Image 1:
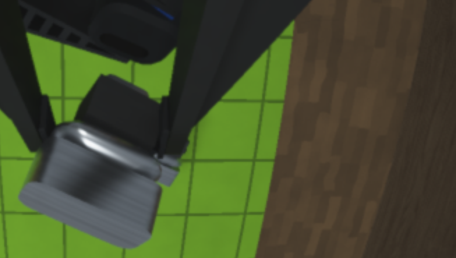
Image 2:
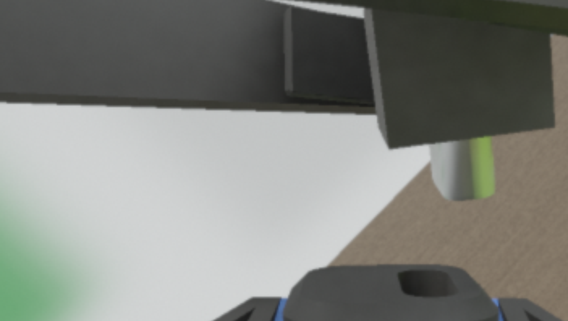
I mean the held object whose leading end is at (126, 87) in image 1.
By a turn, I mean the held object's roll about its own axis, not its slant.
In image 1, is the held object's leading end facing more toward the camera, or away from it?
Away
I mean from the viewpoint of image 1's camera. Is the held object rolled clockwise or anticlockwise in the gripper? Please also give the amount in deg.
Clockwise, 24.7°
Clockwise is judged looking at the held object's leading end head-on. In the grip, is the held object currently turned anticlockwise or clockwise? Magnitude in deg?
Anticlockwise, 24.7°
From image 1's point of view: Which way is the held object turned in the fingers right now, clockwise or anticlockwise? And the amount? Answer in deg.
Clockwise, 24.7°
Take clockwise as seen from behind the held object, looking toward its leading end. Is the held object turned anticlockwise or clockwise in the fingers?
Clockwise
